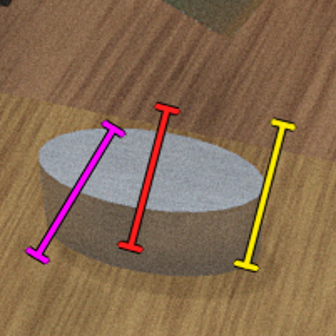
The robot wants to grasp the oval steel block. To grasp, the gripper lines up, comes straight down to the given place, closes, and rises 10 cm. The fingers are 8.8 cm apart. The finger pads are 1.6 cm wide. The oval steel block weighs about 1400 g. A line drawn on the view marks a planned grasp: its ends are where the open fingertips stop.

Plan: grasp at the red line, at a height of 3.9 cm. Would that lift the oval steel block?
Yes
